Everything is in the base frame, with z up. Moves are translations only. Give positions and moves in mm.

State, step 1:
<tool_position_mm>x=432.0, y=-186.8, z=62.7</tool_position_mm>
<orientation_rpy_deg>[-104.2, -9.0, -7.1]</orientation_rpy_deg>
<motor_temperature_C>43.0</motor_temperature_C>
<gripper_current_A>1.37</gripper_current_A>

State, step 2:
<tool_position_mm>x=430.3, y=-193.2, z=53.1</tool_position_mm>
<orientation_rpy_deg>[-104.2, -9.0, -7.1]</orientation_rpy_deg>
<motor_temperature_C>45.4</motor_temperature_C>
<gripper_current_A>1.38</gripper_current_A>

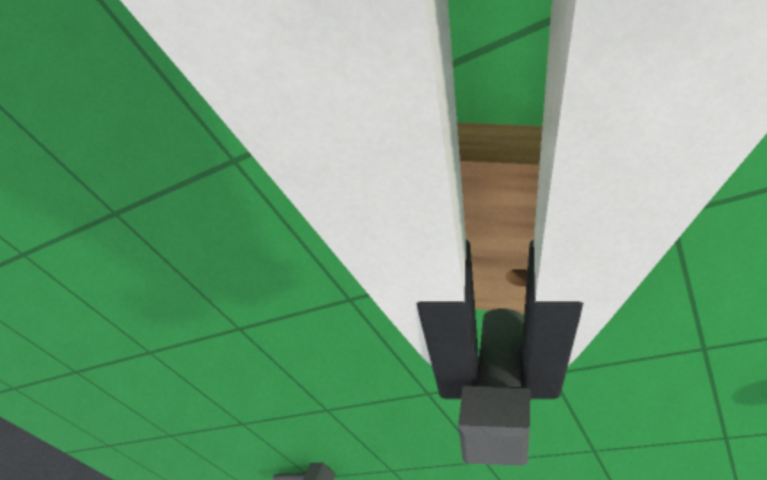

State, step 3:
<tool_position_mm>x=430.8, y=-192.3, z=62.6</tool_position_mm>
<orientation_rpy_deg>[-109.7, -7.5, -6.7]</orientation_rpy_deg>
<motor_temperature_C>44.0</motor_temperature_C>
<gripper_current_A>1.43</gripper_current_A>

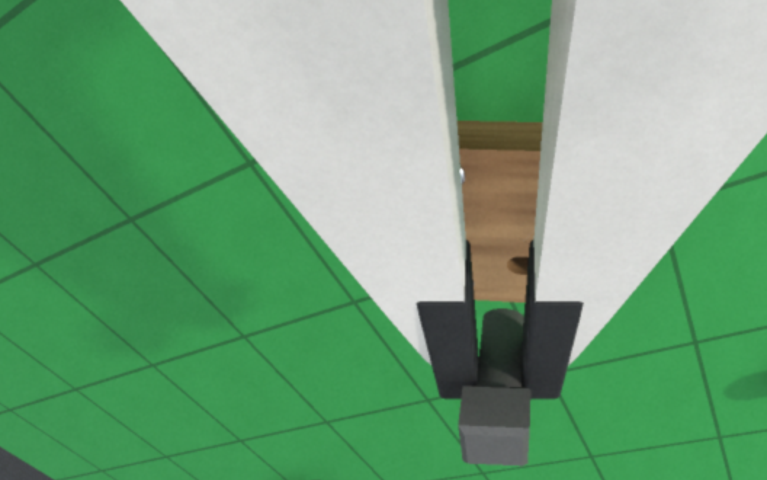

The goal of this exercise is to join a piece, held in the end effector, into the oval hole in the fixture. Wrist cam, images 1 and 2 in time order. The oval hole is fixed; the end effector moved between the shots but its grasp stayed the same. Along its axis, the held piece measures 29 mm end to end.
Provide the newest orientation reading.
[-109.7, -7.5, -6.7]
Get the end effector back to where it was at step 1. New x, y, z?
x=432.0, y=-186.8, z=62.7
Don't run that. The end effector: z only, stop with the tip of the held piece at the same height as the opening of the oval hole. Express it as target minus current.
x=0.0, y=0.0, z=-37.1
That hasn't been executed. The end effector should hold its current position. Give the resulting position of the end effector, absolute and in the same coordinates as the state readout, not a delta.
x=430.8, y=-192.3, z=62.6
